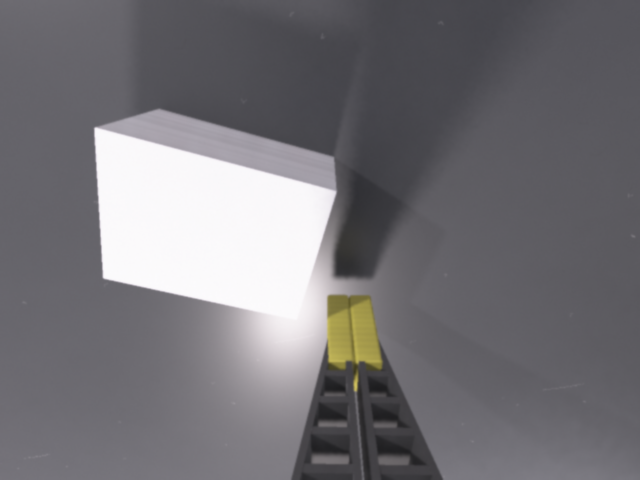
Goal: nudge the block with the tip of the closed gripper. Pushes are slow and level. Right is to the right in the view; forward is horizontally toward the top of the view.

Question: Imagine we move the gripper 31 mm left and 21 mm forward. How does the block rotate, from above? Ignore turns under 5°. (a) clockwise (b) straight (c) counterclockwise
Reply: a

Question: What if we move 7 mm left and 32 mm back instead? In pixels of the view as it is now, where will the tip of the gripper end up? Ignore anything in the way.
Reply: [330, 361]

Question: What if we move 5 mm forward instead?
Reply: [348, 300]
